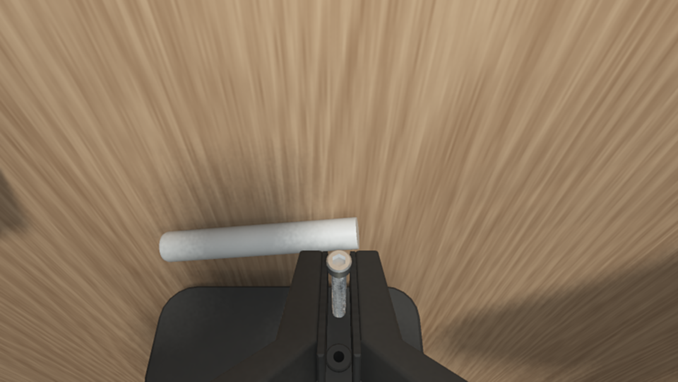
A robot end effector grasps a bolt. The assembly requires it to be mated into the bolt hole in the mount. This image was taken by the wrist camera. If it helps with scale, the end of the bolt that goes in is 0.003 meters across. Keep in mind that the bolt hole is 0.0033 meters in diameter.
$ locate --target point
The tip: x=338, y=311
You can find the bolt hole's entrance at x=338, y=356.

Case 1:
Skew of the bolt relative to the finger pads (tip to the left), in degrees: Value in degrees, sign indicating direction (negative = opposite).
0
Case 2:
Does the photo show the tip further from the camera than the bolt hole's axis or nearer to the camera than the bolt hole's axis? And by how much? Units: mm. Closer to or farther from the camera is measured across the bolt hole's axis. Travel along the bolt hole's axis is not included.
0.0 mm
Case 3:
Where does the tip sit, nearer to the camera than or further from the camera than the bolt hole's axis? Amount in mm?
0.0 mm
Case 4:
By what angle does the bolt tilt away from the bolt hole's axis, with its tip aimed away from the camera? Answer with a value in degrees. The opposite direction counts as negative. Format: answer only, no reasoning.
0
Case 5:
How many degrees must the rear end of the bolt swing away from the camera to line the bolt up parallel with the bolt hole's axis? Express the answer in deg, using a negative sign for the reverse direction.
0
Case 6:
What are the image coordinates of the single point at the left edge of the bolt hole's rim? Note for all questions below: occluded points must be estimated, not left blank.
x=333, y=356
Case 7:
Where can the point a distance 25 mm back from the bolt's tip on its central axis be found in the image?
x=338, y=262
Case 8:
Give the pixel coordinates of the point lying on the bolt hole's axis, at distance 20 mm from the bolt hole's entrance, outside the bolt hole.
x=338, y=334
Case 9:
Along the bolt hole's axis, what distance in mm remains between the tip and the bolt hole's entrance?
35.7 mm
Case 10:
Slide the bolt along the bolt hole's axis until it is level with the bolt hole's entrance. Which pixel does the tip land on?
x=338, y=356
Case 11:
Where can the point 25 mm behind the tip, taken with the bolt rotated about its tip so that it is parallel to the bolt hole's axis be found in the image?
x=338, y=262
